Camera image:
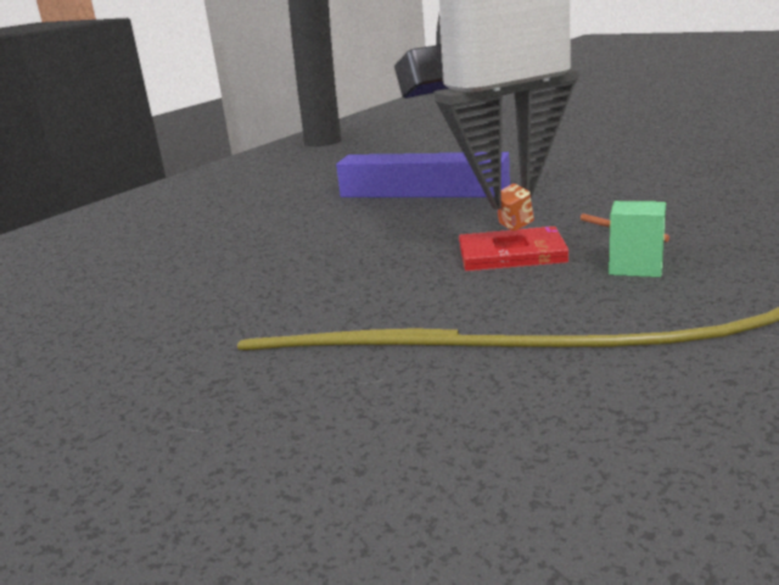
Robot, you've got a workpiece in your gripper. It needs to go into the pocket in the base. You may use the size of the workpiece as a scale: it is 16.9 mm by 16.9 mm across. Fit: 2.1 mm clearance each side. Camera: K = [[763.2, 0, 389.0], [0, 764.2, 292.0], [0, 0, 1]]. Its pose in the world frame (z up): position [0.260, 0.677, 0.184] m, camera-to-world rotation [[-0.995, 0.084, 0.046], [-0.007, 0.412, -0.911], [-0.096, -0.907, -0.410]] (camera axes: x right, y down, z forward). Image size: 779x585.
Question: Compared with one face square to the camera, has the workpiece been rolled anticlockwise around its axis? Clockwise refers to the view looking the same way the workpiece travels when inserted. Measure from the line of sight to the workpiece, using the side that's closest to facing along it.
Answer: Yes

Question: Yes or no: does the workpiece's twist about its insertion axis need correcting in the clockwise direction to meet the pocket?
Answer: Yes

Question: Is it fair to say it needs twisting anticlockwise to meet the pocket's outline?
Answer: No

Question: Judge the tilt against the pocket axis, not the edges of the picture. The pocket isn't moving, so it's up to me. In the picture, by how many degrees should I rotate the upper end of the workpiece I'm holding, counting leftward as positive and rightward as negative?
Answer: -7°

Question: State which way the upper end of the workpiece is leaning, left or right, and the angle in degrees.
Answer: Left, 7 degrees

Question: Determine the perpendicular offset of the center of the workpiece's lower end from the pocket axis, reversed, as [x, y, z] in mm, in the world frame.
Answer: [4.6, 2.7, 0.0]

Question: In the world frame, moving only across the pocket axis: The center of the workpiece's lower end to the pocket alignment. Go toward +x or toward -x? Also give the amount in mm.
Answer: 4.6 mm +x

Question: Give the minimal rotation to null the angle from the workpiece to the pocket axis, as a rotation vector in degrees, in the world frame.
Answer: [14, -9, 0]

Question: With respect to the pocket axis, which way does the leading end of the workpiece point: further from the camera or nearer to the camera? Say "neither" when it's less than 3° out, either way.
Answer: Further

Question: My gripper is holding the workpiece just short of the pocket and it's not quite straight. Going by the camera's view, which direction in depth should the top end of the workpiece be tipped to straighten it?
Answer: Away from the camera

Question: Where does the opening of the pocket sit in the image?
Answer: (510, 241)

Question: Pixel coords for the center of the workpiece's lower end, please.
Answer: (516, 221)

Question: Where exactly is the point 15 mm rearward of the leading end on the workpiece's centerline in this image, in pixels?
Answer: (513, 201)

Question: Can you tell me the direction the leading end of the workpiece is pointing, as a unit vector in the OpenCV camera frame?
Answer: [0.25, 0.75, 0.61]

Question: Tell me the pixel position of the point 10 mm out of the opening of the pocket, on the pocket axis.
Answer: (510, 226)

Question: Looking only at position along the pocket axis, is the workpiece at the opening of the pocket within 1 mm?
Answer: No

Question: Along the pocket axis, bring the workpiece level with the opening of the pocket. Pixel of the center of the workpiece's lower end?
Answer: (517, 239)
